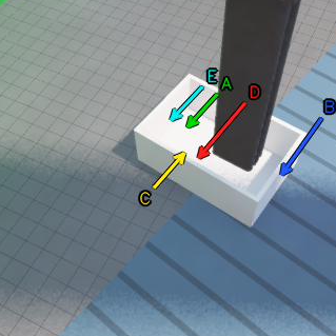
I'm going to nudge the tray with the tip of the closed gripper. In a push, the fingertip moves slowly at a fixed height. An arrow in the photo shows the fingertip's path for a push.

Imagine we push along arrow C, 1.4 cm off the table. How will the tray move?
It slides, and turns clockwise by about 15° (seen from above).
